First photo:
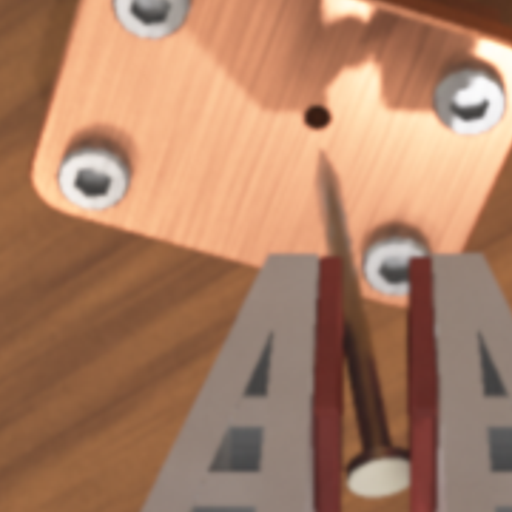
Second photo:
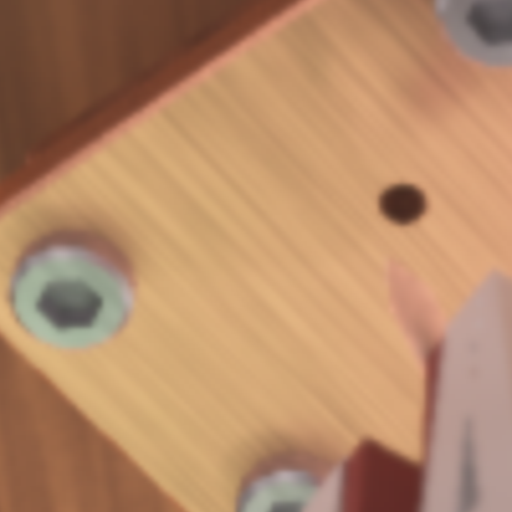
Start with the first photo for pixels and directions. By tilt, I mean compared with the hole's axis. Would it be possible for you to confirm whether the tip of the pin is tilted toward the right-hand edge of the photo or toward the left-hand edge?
It is tilted toward the left-hand edge.
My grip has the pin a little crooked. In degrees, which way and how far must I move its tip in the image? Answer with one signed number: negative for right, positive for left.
-10°
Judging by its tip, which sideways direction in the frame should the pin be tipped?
Right
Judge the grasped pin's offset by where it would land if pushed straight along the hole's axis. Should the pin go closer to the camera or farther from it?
Farther
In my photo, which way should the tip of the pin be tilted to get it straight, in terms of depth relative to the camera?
Away from the camera
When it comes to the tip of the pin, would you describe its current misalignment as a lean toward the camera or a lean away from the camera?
Toward
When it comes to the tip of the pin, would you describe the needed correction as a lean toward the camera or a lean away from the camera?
Away
